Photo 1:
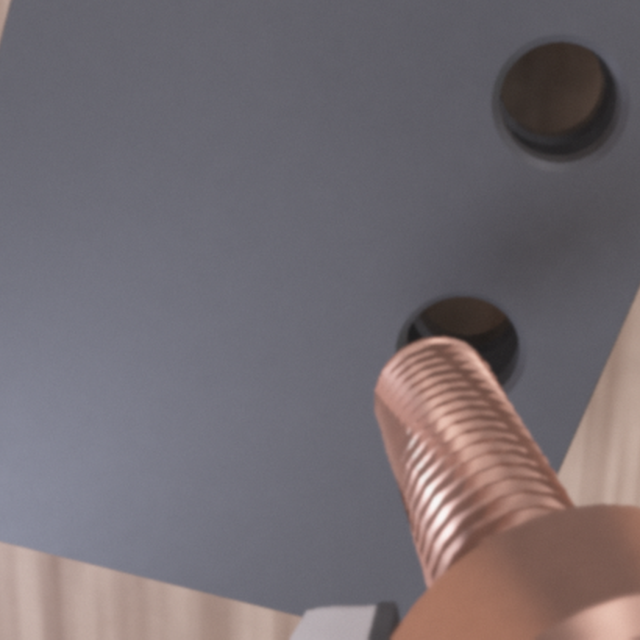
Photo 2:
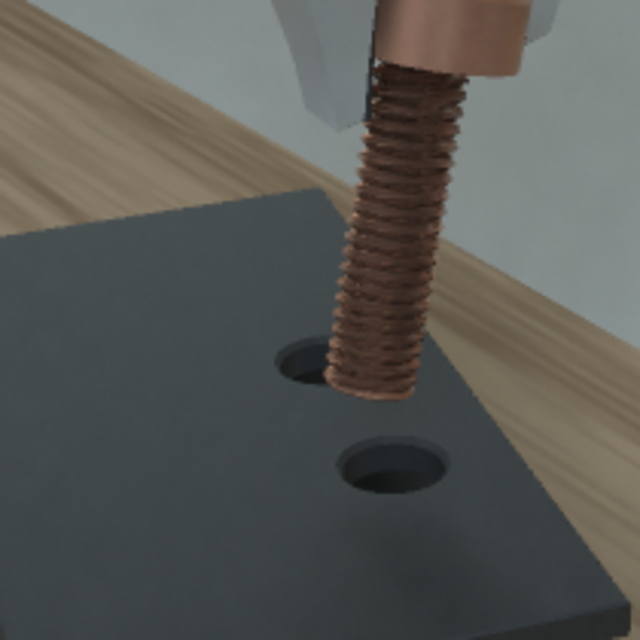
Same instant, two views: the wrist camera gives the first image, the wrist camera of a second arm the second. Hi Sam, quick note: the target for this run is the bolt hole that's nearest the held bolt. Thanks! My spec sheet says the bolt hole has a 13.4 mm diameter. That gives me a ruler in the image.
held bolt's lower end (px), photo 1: [432, 389]
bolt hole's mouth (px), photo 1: [461, 353]
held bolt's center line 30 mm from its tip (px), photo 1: [515, 573]
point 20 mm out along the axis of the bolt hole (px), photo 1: [452, 446]
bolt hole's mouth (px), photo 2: [393, 463]
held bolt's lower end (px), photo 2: [368, 386]
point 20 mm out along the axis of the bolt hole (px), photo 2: [389, 322]
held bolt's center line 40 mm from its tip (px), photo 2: [423, 55]
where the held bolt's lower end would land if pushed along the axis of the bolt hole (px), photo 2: [371, 465]
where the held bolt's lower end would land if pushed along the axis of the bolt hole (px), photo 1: [440, 342]

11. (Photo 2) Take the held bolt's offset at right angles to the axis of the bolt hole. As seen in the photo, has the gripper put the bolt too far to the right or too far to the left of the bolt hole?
It has put it too far to the left.

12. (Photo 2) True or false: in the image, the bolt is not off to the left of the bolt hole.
False

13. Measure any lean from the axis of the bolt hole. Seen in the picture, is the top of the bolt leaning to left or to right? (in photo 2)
right

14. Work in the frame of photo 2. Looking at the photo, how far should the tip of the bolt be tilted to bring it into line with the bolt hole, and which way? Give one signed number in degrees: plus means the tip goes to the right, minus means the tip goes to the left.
11°

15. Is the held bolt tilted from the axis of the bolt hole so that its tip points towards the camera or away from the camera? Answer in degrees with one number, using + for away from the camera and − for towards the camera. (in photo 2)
-11

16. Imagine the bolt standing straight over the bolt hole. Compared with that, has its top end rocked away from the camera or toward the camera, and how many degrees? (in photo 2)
Away from the camera, 11 degrees.
